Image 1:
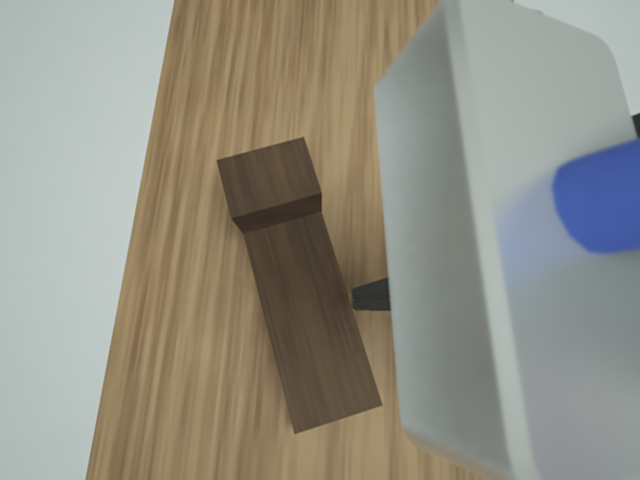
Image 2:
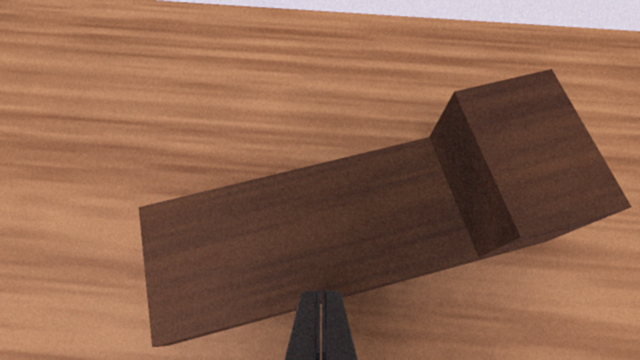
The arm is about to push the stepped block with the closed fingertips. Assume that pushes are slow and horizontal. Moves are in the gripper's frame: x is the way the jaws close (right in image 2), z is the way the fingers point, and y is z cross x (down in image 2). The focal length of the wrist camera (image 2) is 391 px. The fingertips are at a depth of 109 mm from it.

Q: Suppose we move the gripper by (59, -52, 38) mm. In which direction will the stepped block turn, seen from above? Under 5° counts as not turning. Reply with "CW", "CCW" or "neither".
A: neither

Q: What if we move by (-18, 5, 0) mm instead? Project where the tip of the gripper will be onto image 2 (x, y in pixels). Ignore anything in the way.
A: (257, 312)
